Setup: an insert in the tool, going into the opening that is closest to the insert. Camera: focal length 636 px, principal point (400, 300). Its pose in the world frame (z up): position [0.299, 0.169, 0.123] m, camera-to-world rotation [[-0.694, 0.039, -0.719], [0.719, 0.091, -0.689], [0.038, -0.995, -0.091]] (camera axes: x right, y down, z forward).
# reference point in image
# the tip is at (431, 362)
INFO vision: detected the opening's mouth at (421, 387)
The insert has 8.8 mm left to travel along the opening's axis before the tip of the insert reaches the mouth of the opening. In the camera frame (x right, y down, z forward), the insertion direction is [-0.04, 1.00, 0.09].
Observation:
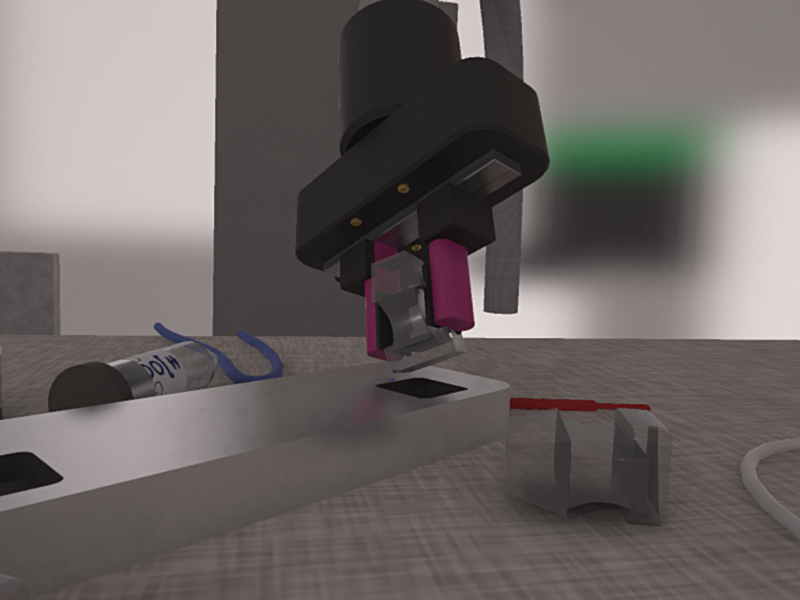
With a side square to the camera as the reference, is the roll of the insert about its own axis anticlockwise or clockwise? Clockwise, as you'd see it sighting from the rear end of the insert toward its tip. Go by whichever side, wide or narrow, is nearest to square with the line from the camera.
clockwise
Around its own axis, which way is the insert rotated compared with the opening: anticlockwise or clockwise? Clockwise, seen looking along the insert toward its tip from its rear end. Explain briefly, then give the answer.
Across its tip, its midline runs from (401, 372) to (461, 351)
Matched to the opening, that would run from (409, 371) to (454, 352)
So it's rolled about 28° anticlockwise
Answer: anticlockwise
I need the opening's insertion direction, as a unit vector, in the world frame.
[0.00, 0.00, -1.00]
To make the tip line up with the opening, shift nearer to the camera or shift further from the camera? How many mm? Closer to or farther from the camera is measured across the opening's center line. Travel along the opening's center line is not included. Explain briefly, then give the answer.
Tip at (431, 362), opening at (421, 387)
Gap along the axis ≈ 8.8 mm
Pushed straight in, it lands at (430, 382)
Its miss has a component of 4.9 px further from the camera
Scale that way ≈ 0.53 px/mm
Offset = 4.9 / 0.53 = 9.2 mm
Answer: 9.2 mm nearer
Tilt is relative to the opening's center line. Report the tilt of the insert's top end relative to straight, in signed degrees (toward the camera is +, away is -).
-16°
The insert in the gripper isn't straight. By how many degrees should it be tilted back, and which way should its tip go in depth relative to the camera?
16°, tip away from the camera
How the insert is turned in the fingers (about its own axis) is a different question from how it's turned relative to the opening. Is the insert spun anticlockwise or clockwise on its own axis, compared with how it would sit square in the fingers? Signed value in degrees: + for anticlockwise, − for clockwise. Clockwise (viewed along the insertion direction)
+28
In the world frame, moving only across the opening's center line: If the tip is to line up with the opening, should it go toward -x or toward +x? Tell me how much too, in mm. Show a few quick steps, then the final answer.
Move to the right ≈ -3.5 mm, along [-0.66, 0.75, 0.00]
Move further from the camera ≈ -9.2 mm, along [-0.75, -0.66, 0.00]
x: -3.5 × -0.66 + -9.2 × -0.75 = 9.2 mm
Answer: 9.2 mm +x
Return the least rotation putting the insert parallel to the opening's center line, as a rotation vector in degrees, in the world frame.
[-26, -2, 0]
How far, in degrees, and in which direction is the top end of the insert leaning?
21° to the left
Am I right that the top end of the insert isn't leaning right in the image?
Yes
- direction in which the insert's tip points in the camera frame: [0.31, 0.93, -0.19]
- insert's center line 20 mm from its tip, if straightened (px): (433, 316)
